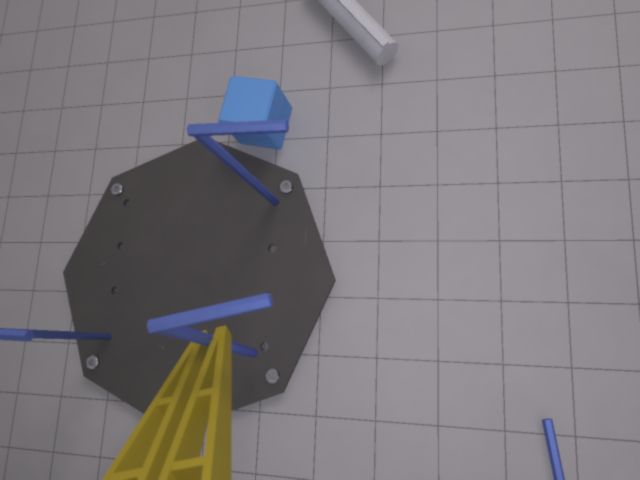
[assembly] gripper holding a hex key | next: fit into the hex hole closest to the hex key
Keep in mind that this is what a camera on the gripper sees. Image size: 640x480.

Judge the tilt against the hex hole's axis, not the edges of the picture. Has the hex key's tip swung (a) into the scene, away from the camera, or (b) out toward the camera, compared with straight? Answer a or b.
a

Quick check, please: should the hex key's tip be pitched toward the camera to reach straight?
Yes

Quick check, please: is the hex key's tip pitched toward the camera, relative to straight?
No

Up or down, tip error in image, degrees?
Down 5°

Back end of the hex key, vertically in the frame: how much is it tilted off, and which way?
5°, up

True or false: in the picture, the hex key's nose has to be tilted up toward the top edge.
True

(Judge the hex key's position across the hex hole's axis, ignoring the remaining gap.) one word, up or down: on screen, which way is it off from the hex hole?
down

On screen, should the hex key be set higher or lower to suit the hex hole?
higher
